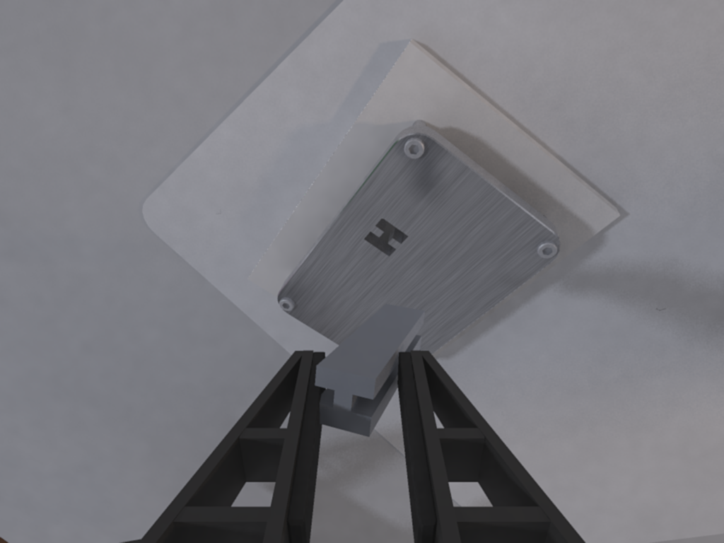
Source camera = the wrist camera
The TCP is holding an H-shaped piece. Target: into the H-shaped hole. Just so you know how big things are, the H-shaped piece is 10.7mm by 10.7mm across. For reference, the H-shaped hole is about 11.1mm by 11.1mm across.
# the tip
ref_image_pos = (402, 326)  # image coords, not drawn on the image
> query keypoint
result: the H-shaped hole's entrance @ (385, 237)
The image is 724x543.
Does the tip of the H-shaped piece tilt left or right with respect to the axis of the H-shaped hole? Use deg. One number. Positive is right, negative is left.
11.5
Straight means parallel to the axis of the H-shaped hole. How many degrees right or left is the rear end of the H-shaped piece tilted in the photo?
11.5° left.
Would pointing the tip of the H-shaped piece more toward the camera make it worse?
No
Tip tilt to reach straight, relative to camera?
24.5° toward the camera.
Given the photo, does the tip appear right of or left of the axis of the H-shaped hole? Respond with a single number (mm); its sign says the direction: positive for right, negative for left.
11
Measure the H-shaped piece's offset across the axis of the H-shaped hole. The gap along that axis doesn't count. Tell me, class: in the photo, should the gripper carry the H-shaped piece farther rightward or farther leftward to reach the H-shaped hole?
It should carry it farther leftward.
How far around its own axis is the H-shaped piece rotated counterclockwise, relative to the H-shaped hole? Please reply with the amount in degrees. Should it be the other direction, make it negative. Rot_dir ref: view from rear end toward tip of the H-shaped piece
35.2
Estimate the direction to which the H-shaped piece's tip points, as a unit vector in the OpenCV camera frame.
[0.31, -0.16, 0.94]
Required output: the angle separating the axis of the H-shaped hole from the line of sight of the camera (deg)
33.0°
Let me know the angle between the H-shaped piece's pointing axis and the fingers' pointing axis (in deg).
24.1°
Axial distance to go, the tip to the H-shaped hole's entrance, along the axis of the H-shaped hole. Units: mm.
42 mm
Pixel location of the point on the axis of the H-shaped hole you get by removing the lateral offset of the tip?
(363, 319)
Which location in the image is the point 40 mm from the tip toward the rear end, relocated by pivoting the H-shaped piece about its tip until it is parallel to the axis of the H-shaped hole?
(379, 463)
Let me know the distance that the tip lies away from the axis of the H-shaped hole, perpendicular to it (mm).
11 mm
